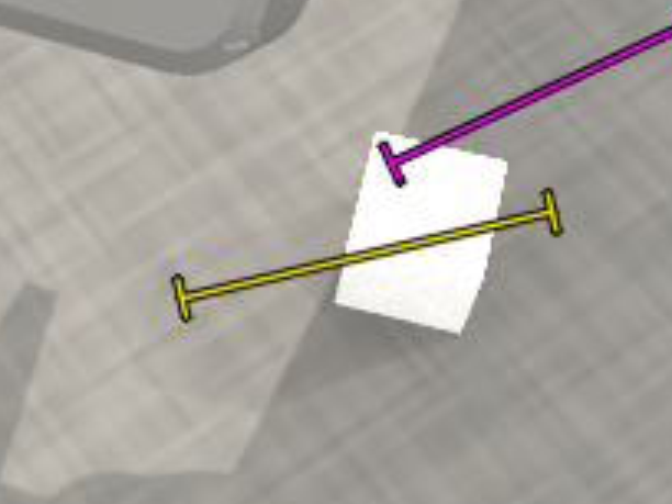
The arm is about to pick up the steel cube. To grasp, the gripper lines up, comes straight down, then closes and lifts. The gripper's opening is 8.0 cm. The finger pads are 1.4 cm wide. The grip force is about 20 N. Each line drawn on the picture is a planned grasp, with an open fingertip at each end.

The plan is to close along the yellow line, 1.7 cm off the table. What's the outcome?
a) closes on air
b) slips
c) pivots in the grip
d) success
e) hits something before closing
d
